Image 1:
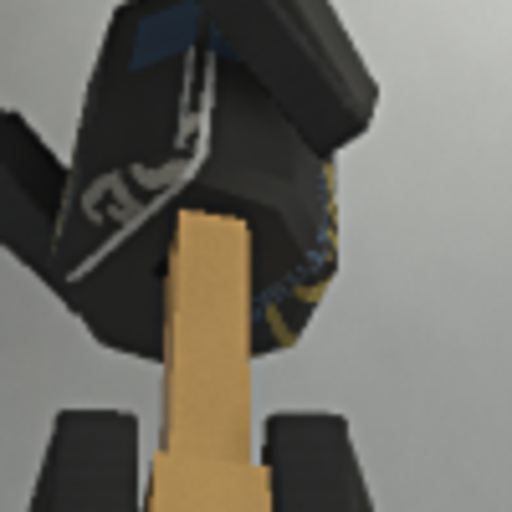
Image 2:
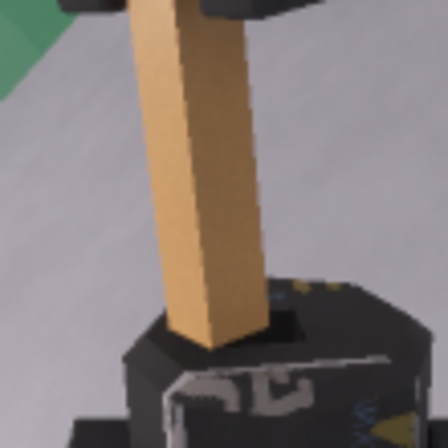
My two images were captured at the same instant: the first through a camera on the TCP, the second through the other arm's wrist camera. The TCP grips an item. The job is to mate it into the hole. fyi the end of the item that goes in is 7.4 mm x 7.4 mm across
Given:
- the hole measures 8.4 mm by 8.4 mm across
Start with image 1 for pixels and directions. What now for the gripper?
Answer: Tilt the item's back end 2° to the left, pivoting on its tip. Turn it 32° clockwise, as seen from its back end. Shift the item 5.7 mm further from the camera. Then slide it straight in.
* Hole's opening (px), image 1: [200, 271]
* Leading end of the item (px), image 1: [207, 242]
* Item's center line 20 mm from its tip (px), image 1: [205, 362]
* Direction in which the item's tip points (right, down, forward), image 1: [0.02, -0.66, 0.75]
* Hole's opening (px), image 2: [261, 327]
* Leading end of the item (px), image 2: [219, 327]
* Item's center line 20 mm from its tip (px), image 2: [199, 136]
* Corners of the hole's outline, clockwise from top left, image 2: [218, 314], [295, 309], [307, 341], [226, 347]
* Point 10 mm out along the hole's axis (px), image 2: [259, 239]
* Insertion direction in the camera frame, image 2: [0.03, 0.90, 0.44]
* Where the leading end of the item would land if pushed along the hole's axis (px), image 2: [220, 343]
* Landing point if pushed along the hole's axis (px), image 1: [207, 232]

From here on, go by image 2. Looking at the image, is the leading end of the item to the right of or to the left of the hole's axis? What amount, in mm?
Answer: 4.4 mm left
